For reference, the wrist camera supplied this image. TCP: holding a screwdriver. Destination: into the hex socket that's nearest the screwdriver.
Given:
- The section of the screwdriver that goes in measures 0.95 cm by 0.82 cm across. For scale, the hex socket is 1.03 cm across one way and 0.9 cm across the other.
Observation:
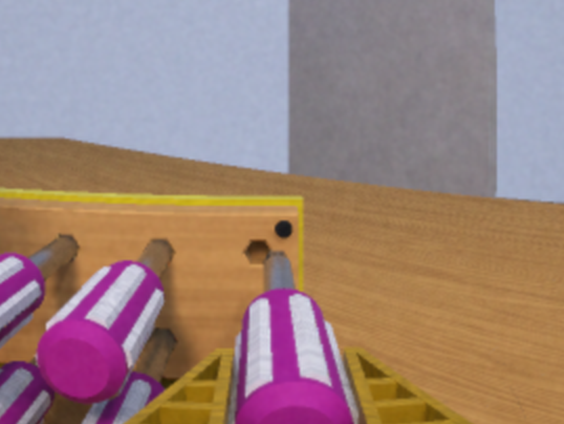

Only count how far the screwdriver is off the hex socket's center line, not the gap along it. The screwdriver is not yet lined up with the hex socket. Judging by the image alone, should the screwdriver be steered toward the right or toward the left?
Toward the left

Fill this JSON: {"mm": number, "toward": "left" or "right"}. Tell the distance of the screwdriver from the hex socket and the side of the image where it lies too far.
{"mm": 7, "toward": "right"}

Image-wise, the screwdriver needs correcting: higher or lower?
Lower

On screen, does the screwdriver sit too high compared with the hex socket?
Yes

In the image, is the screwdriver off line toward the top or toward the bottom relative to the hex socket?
Toward the top
